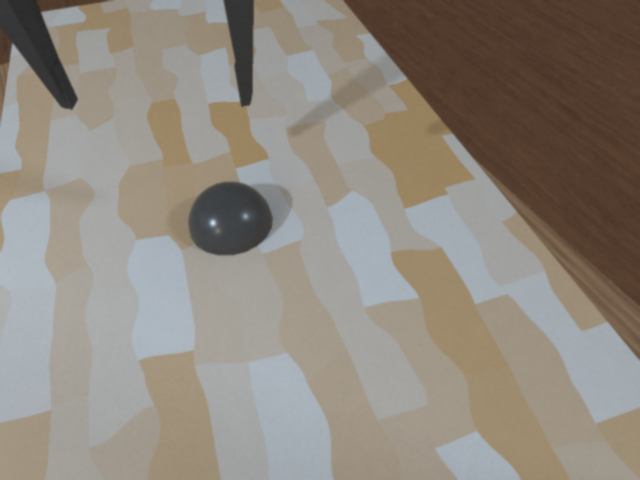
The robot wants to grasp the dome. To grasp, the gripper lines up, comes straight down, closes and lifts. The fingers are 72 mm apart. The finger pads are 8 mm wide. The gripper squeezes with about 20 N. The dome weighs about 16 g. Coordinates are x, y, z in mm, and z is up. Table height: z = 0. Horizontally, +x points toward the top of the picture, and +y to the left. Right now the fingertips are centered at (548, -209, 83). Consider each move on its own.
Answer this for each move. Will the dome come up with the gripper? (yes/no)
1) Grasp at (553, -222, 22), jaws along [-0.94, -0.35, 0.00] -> no
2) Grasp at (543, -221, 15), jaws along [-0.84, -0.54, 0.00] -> no
